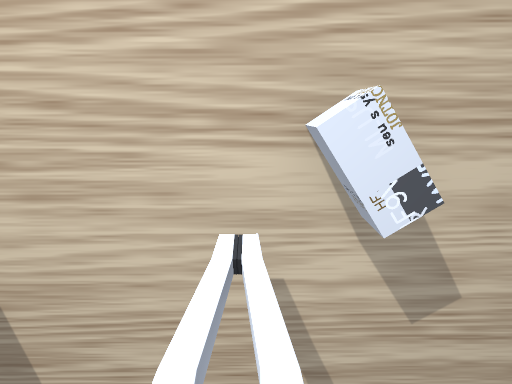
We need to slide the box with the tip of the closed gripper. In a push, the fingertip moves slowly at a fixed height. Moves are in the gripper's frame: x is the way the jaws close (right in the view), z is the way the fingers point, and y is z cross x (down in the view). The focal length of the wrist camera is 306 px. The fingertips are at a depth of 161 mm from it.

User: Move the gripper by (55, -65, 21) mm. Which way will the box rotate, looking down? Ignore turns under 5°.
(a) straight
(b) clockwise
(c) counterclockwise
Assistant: b

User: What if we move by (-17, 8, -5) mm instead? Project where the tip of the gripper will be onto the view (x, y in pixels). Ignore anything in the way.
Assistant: (207, 258)

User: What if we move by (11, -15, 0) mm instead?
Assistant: (258, 219)

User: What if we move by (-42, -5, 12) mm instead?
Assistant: (163, 221)
